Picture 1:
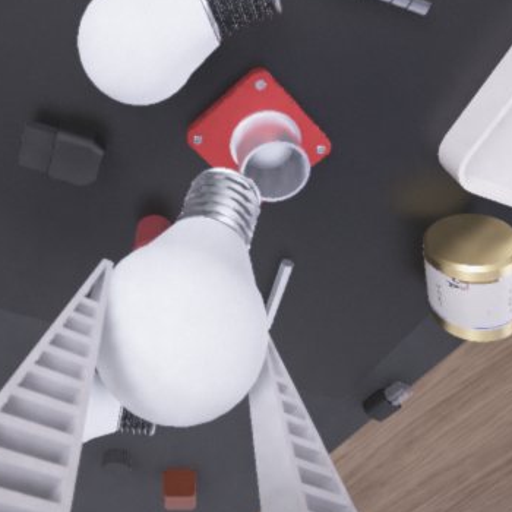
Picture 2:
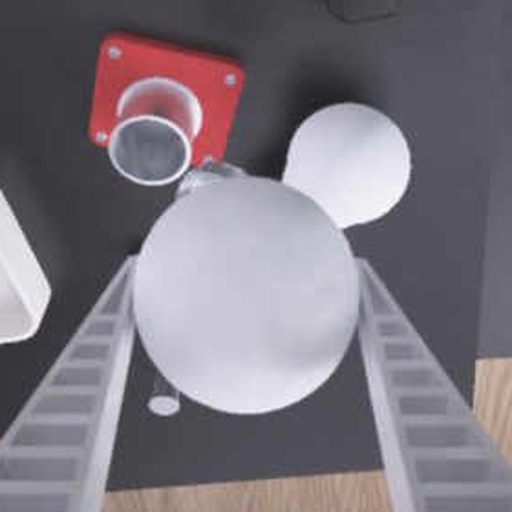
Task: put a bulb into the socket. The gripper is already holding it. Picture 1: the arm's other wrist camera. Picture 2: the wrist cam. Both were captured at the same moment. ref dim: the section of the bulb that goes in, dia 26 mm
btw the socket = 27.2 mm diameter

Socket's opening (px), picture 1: (275, 172)
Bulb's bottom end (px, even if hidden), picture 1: (226, 193)
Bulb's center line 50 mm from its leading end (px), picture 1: (184, 310)
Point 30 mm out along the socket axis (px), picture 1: (288, 212)
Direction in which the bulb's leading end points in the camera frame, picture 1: [0.31, -0.64, 0.70]
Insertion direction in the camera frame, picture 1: [0.02, -0.53, 0.85]
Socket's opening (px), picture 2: (149, 151)
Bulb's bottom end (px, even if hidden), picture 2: (216, 199)
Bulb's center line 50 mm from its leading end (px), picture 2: (242, 275)
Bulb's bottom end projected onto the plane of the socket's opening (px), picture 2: (220, 143)
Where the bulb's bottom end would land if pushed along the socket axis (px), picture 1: (220, 151)

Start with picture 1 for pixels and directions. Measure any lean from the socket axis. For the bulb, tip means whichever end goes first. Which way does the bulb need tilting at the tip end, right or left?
Left

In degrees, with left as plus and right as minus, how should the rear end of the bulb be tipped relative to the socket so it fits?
-19°

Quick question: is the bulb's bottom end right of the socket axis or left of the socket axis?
Left

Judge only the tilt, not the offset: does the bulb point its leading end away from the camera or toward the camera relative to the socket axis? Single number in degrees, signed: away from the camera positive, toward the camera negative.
-5

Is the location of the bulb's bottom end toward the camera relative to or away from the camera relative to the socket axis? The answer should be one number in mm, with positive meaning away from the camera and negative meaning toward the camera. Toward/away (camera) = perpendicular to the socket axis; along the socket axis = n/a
-16.5

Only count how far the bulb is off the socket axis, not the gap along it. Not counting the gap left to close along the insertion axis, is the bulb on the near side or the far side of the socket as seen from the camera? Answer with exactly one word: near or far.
near

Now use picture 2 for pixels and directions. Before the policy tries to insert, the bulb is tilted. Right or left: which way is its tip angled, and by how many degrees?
Left, 6 degrees

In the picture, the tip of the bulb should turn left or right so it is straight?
right
